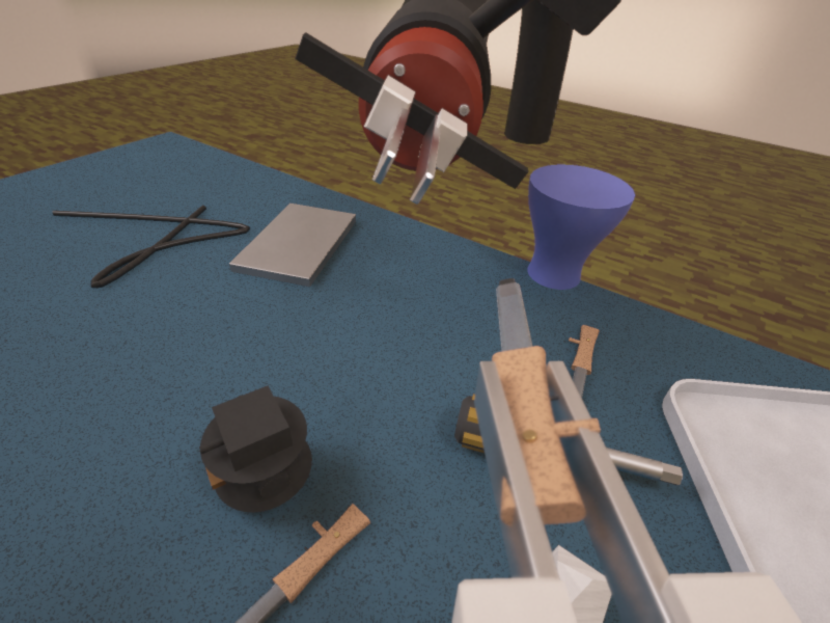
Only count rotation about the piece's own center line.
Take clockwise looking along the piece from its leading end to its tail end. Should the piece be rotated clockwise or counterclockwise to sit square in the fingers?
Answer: Counterclockwise

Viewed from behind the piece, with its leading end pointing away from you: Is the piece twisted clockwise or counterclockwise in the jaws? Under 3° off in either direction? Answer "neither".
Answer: Counterclockwise
